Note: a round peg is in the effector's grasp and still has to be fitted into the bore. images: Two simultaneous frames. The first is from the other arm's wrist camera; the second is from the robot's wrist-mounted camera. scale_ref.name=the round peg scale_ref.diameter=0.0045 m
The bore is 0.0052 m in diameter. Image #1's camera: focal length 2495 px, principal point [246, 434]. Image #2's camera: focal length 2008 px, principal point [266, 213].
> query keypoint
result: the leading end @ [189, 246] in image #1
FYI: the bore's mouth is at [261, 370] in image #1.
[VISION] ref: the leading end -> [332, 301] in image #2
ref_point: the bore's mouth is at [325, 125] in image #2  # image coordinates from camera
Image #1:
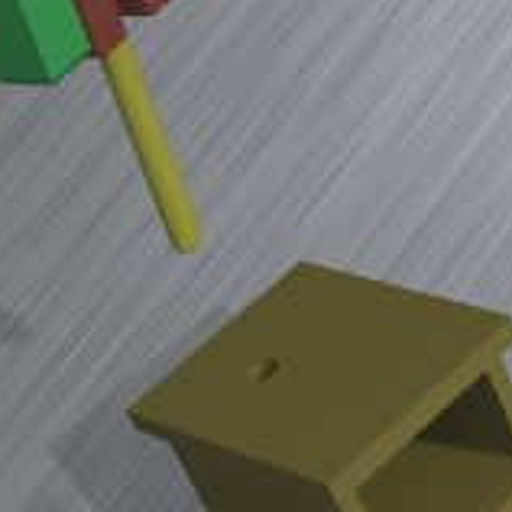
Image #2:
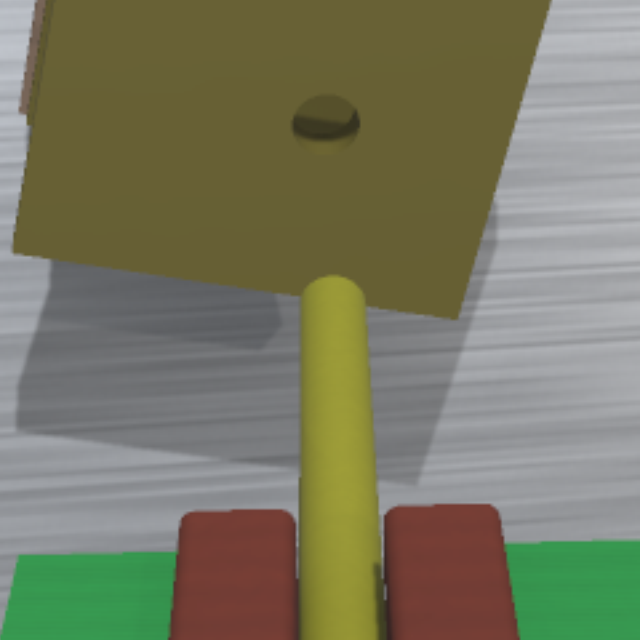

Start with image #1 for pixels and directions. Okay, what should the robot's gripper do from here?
Tilt the round peg's tail end 5° to the left, pivoting on its leading end. Shift the round peg 1.0 mm to the right and 3.1 mm toward the viewer. Then slide it straight in.
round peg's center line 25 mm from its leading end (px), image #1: [128, 87]
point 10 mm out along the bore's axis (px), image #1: [232, 314]
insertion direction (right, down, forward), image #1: [0.39, 0.76, 0.52]
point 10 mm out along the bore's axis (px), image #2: [337, 186]
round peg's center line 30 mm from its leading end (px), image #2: [340, 559]
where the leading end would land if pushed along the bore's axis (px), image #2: [310, 160]
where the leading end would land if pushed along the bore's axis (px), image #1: [249, 363]
